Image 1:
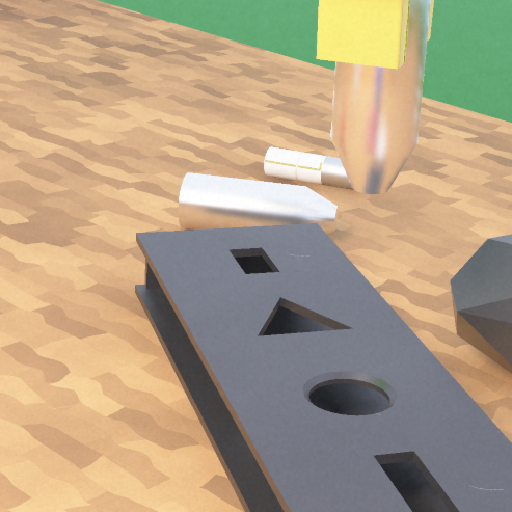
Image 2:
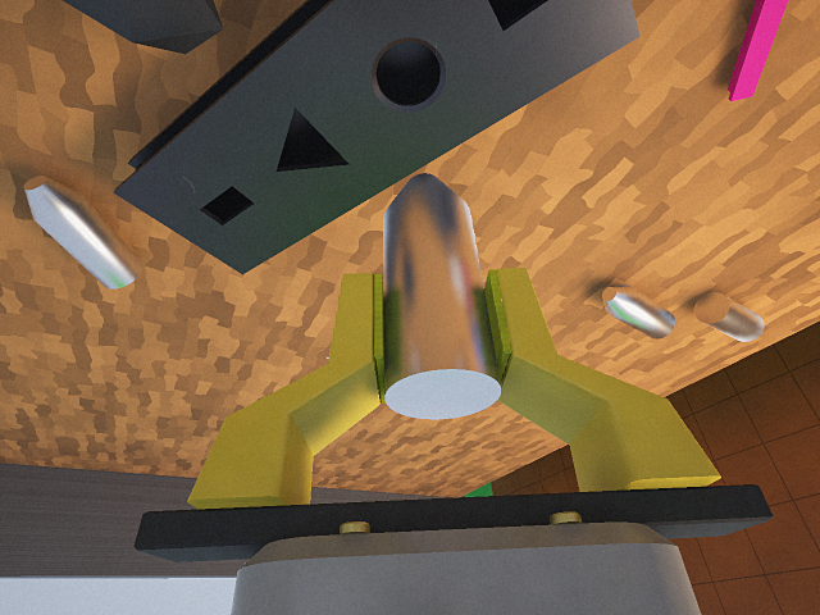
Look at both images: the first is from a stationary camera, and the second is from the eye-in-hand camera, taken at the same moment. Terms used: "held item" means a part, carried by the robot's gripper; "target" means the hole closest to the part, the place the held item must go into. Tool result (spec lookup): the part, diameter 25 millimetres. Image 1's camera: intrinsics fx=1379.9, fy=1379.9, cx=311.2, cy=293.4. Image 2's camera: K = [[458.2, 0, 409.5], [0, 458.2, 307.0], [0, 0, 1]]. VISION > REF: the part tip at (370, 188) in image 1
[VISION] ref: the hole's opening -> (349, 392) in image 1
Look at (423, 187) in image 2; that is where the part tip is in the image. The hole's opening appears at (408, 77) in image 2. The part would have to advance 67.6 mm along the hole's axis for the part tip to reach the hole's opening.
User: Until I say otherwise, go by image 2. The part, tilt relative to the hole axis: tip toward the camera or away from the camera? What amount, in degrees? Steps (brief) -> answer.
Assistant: If it were straight, the part would be seen about 39° from end-on
It's seen about 40° from end-on
Its rear end leans 40 - 39 = 1° away from the camera, so its tip points toward the camera
Final answer: Toward, 1°
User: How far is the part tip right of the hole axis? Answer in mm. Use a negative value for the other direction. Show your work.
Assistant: Tip at (423, 187), hole at (408, 77)
Gap along the axis ≈ 67.6 mm
Pushed straight in, it lands at (411, 75)
Its miss has a component of 2.8 px right
Scale that way ≈ 2.57 px/mm
Offset = 2.8 / 2.57 = 1.1 mm
Final answer: 1.1
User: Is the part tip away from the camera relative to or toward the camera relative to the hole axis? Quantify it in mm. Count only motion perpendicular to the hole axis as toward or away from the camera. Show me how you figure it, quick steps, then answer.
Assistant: Image 2: tip at (423, 187), hole at (408, 77)
Image 1: tip at (370, 188), hole at (349, 392)
Let g be the gap along the axis, d the offset away from image 2's camera, and s the offset to the right in image 2
s ≈ 1.1 mm
In image 2 it looks 30.1 mm out along the axis: 0.46 g + 0.89 d - 0.01 s = 30.1
In image 1 it looks 59.4 mm out along the axis: 0.89 g + 0.05 d - 0.46 s = 59.4
Solving: g = 67.4 mm, d = -1.0 mm
Final answer: Toward, 1.0 mm
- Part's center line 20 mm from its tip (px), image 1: (375, 121)
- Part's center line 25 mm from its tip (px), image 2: (429, 248)
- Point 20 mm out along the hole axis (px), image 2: (411, 105)
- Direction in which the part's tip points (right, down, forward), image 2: [-0.04, -0.81, 0.58]
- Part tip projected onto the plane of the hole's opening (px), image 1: (352, 394)
